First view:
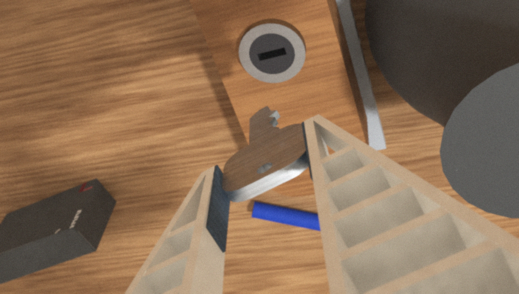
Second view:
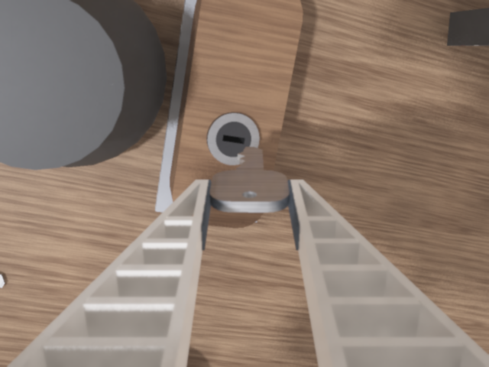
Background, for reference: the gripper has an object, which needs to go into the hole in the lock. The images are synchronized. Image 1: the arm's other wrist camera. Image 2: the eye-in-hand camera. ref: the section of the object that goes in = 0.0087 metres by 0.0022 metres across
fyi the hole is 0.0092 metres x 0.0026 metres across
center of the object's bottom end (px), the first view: (264, 111)
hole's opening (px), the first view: (271, 54)
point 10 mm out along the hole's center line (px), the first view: (269, 69)
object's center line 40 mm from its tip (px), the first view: (267, 172)
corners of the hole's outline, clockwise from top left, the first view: (257, 54), (284, 47), (286, 54), (259, 60)
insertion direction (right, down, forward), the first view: [0.10, -0.60, 0.79]
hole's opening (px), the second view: (233, 139)
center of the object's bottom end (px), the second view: (249, 149)
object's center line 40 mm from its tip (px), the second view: (249, 199)
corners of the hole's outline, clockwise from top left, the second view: (223, 134), (245, 138), (244, 144), (222, 140)
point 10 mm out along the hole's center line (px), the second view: (238, 143)
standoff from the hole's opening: 0.0305 m
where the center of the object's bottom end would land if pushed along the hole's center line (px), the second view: (234, 135)
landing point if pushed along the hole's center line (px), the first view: (273, 58)
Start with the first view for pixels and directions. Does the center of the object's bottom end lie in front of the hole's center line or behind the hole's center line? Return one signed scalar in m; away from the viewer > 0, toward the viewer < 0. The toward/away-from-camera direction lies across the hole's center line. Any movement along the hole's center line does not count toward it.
+0.0015
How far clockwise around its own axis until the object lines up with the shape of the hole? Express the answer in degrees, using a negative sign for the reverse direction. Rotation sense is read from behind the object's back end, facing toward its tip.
+11
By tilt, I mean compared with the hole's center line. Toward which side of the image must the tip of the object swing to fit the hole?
Right
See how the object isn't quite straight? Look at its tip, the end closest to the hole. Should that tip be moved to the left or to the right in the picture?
Right
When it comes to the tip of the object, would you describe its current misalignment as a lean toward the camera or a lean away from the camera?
Away
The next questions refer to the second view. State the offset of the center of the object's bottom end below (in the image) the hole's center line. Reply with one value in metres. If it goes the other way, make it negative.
-0.0016
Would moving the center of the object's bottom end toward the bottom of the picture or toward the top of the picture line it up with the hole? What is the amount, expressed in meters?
down, 0.0016 m
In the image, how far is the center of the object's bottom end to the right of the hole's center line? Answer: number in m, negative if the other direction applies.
+0.0003
